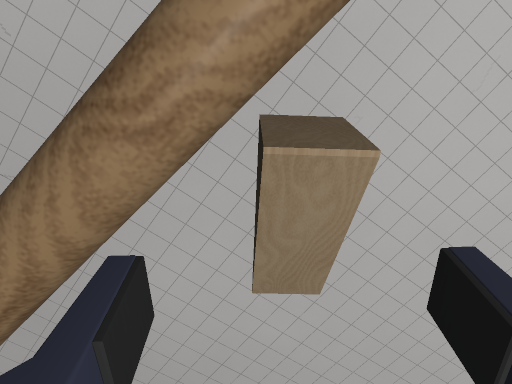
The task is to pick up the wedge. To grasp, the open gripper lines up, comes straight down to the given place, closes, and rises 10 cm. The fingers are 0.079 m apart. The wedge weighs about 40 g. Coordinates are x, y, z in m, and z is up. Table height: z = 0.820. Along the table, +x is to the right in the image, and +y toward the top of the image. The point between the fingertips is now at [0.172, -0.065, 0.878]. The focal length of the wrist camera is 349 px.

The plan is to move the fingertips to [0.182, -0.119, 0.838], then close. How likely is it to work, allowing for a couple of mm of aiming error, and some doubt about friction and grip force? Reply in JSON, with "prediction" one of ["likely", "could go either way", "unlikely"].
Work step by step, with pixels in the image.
Open fingertips: [211, 323] and [387, 318]
Their height above the table: 0.018 m
Way in: clear.
Between the pads: nothing. They close 0.011 m short of it.
Answer: {"prediction": "unlikely"}

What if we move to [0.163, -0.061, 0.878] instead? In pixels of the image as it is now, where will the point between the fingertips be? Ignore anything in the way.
[260, 270]

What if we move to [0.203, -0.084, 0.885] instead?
[402, 352]

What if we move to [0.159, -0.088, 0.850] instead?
[247, 284]
